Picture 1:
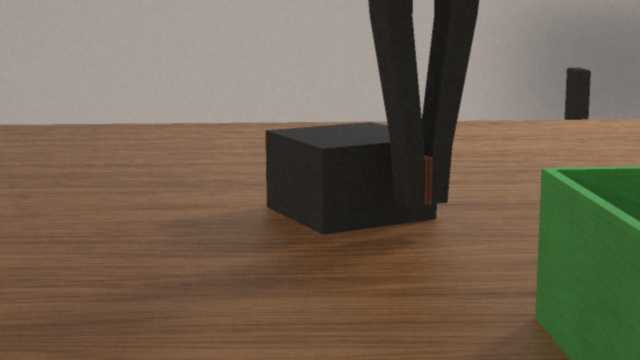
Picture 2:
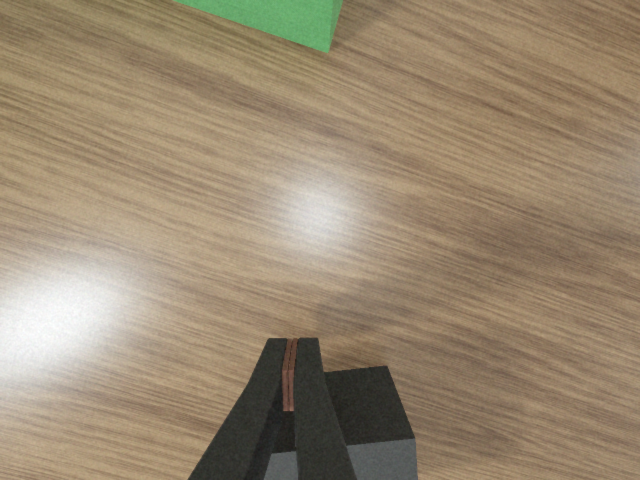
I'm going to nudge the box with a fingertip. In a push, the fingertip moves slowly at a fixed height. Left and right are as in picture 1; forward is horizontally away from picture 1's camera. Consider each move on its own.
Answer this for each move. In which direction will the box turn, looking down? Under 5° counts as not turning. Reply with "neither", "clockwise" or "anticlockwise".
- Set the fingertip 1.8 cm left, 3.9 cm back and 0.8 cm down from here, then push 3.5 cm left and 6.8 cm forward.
clockwise
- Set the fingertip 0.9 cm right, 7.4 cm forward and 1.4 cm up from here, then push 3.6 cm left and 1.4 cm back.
anticlockwise
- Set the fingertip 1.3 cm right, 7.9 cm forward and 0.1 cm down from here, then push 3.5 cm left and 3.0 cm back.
neither
